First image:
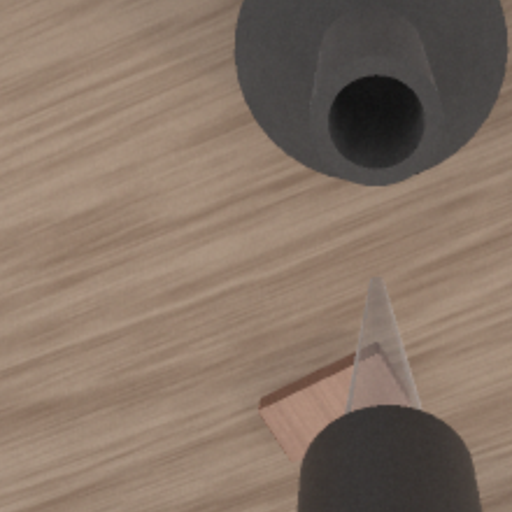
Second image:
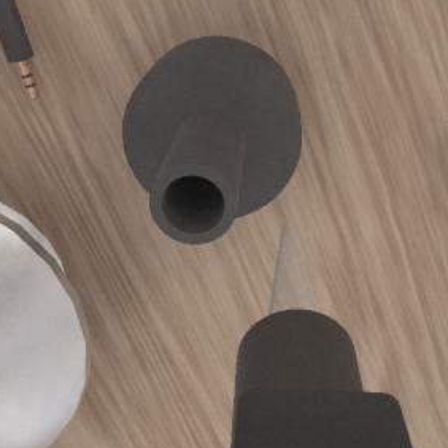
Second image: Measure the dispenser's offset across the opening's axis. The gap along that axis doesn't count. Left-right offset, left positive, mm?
-23 mm
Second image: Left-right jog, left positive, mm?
23 mm
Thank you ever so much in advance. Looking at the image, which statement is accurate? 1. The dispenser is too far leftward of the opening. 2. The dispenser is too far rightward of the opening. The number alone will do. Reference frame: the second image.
2
